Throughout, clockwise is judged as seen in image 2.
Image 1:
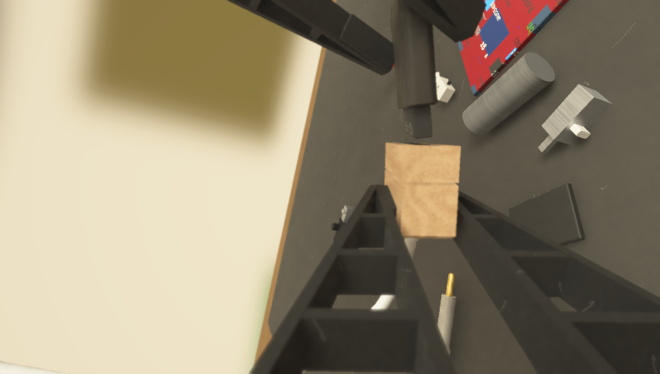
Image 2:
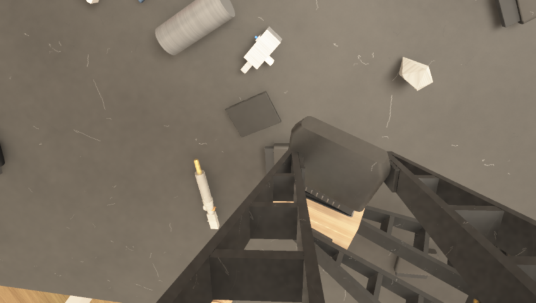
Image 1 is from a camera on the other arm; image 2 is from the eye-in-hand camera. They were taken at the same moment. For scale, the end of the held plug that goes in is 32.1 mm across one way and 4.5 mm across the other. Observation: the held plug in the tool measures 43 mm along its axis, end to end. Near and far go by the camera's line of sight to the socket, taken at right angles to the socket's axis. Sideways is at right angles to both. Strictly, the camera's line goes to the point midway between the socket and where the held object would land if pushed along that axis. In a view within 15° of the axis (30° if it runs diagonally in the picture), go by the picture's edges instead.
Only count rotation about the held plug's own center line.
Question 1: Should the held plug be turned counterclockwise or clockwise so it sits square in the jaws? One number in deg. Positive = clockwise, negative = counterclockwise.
-30

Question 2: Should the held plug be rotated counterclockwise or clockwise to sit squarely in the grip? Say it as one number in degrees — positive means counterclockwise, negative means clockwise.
+30
